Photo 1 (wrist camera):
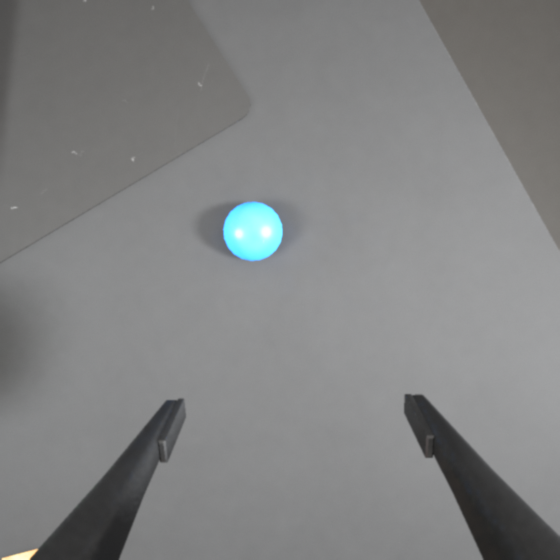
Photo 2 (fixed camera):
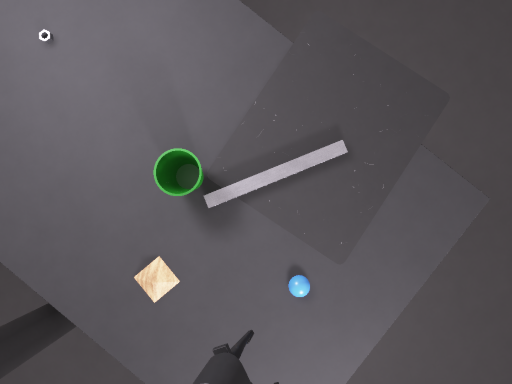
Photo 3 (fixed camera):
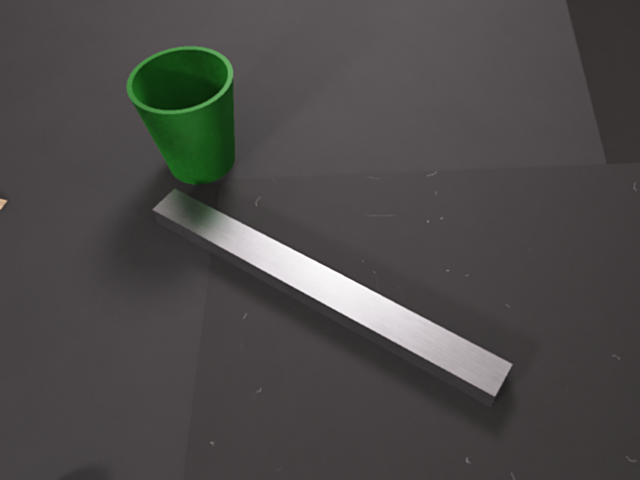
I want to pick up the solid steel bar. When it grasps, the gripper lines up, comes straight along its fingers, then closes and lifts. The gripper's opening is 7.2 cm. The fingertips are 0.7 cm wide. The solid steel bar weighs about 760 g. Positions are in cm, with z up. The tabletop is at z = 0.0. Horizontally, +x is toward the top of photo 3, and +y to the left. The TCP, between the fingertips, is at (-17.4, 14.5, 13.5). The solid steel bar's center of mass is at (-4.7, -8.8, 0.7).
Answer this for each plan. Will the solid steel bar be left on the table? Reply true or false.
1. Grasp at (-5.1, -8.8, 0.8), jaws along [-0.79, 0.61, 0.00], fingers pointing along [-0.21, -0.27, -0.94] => false
